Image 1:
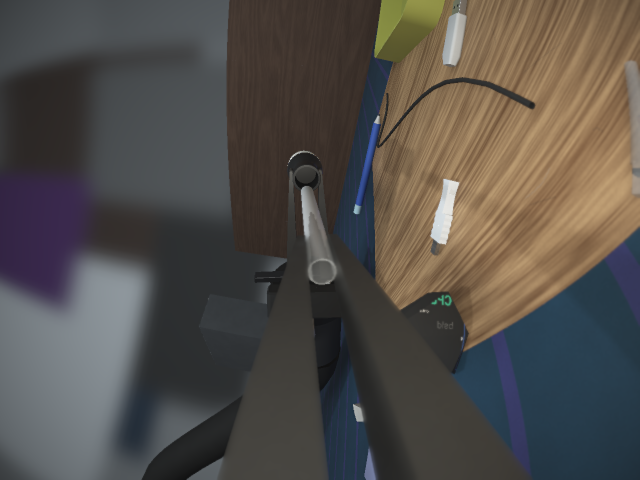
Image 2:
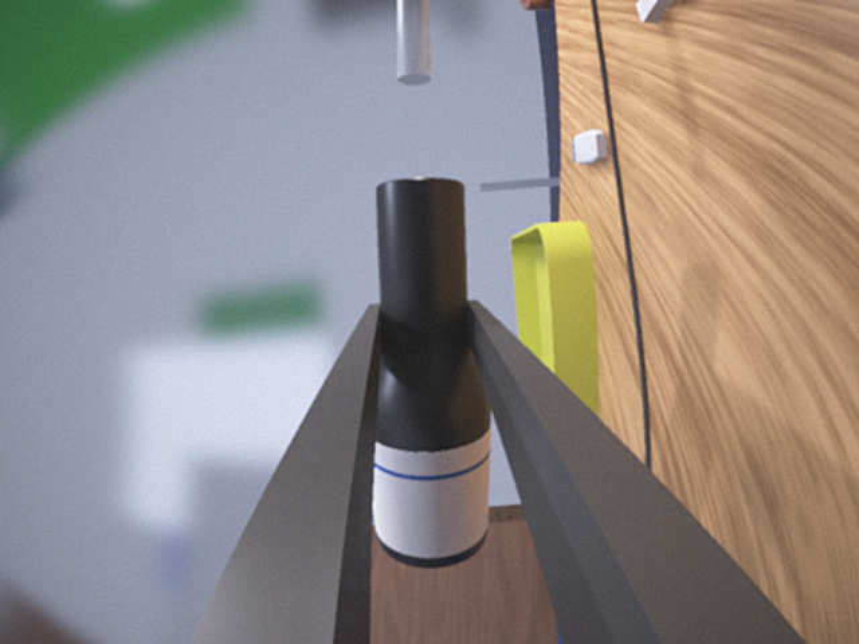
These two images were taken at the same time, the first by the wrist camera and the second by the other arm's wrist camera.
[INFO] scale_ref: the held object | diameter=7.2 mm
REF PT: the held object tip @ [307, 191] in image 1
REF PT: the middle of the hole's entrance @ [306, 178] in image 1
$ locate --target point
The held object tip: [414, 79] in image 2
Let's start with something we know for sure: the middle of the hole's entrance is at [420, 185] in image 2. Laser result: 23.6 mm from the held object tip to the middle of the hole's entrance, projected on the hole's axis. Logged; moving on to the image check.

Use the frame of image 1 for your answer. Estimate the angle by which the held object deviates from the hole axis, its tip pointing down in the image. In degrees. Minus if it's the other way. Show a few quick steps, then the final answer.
Tip at [307, 191]
50 mm back along its center line: [310, 212]
If it were straight, that would be at [310, 212]
The difference has a component of 0.2 px up in the image
At about 2.21 px/mm, that's 0.2 / 2.21 = 0.1 mm
Its tail end leans asin(0.1 / 50) = 0° that way
Final answer: 0
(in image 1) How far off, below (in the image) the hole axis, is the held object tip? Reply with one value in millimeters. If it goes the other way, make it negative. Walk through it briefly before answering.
Tip at [307, 191], hole at [306, 178]
Gap along the axis ≈ 23.6 mm
Pushed straight in, it lands at [305, 185]
Its miss has a component of 6.8 px down in the image
Scale that way ≈ 1.46 px/mm
Offset = 6.8 / 1.46 = 4.7 mm
Final answer: 4.7
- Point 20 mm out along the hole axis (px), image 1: [307, 183]
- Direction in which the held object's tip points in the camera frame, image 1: [-0.08, -0.34, 0.94]
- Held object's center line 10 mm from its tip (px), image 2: [413, 42]
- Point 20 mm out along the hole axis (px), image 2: [417, 101]
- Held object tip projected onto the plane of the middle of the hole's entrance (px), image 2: [417, 181]
